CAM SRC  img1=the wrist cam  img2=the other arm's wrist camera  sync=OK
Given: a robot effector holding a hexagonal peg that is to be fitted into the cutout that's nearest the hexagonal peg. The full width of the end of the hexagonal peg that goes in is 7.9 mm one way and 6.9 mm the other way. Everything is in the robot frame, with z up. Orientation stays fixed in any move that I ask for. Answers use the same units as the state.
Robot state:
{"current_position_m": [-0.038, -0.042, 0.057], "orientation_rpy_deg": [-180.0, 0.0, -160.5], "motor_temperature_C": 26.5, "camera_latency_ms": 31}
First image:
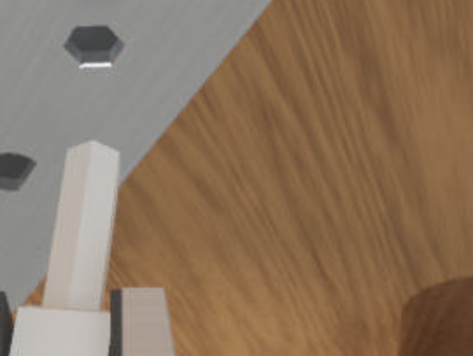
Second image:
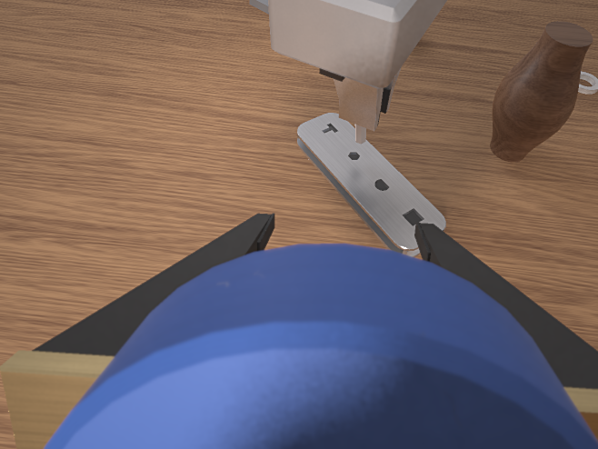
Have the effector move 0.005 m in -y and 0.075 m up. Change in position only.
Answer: [0.000, -0.005, 0.075]
